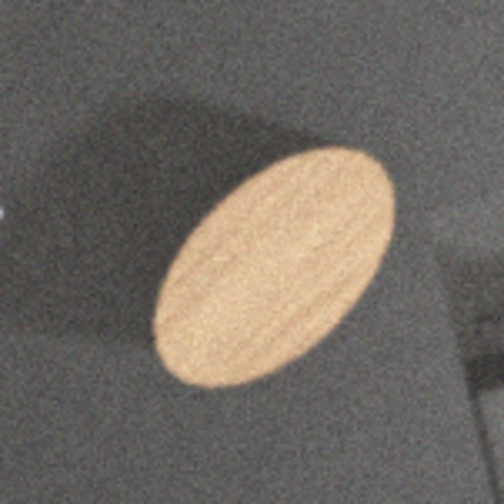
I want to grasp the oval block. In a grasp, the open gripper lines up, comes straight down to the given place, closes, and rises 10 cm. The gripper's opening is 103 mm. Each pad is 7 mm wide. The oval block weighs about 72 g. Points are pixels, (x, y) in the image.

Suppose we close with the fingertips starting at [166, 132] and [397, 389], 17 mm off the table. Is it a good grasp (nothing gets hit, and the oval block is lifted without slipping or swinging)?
Yes
